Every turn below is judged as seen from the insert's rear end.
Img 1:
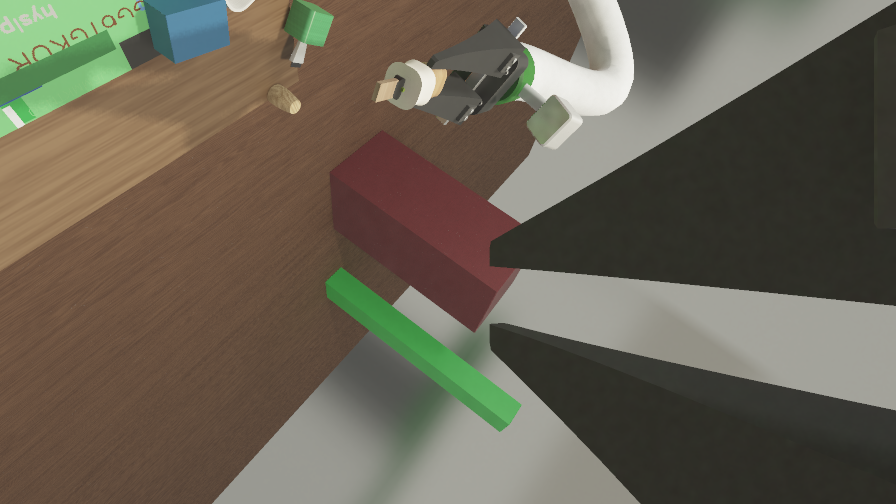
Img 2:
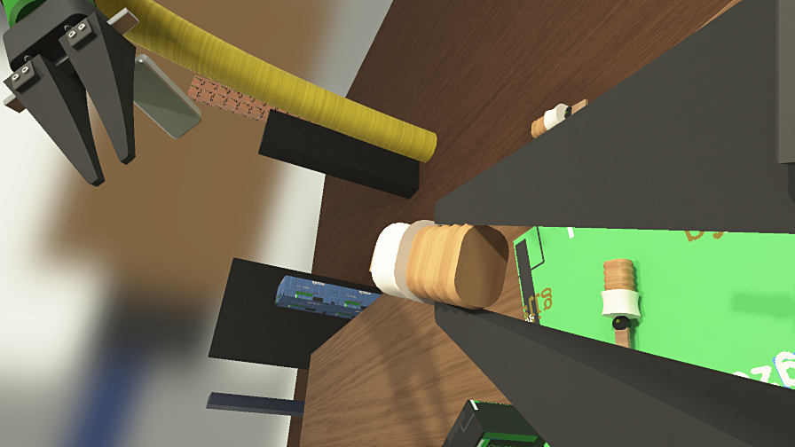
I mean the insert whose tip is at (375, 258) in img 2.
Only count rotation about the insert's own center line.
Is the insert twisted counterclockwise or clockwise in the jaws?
clockwise
